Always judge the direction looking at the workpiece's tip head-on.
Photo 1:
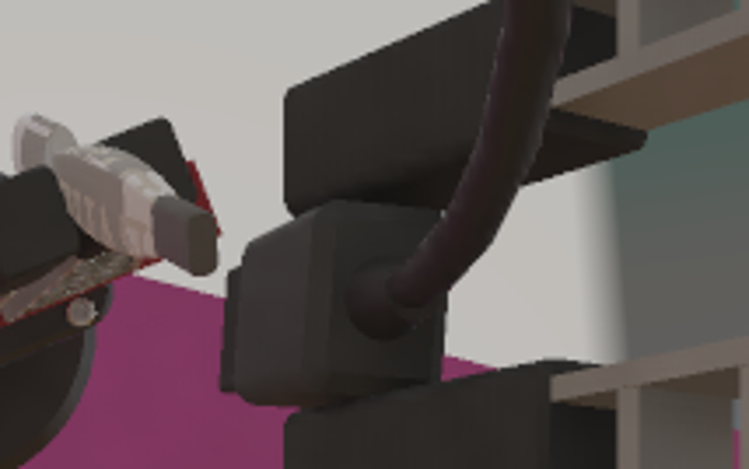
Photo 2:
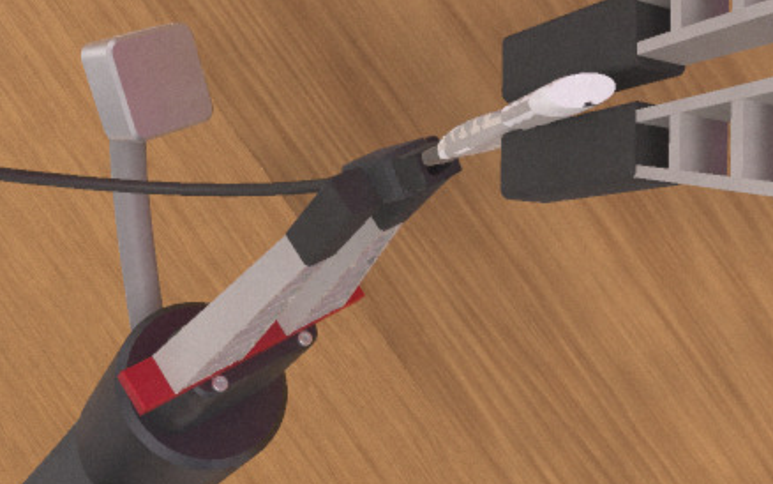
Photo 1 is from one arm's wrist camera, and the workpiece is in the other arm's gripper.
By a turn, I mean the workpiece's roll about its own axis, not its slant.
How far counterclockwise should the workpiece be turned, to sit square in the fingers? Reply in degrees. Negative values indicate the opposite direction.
12

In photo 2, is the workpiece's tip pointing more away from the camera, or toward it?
away

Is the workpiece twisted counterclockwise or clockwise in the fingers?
clockwise
